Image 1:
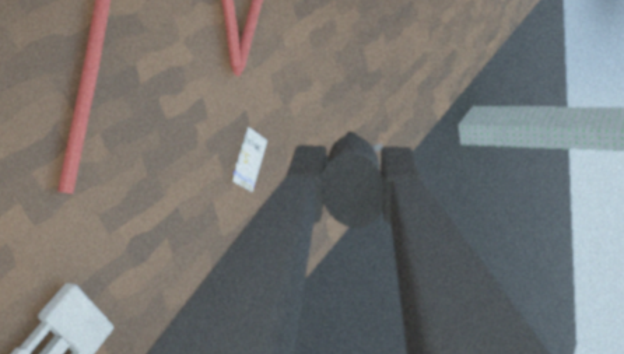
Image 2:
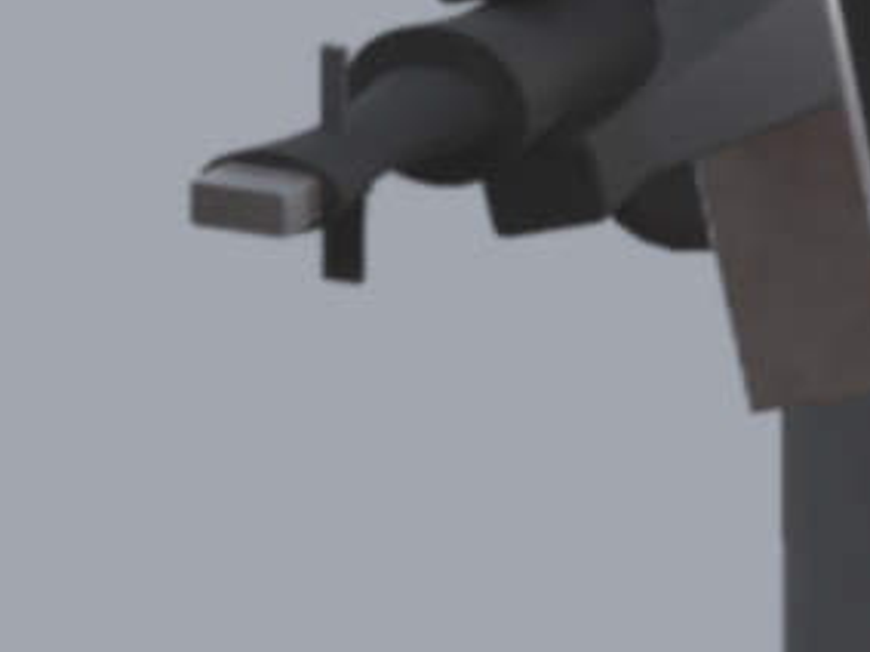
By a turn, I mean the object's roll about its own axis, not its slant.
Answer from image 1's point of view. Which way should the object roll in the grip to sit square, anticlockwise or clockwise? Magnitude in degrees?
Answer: clockwise, 16 degrees

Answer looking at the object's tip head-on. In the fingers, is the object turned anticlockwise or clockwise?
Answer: clockwise
